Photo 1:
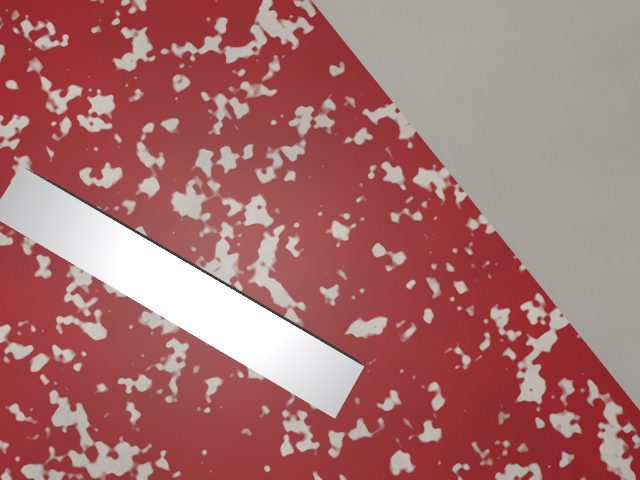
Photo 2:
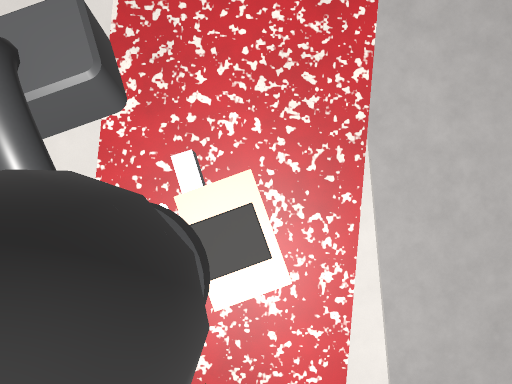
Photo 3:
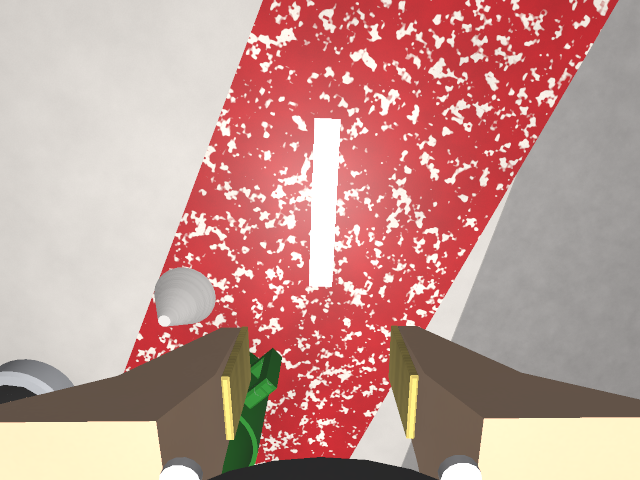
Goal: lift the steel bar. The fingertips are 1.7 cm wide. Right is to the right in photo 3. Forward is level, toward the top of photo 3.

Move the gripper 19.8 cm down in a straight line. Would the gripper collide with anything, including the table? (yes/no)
no
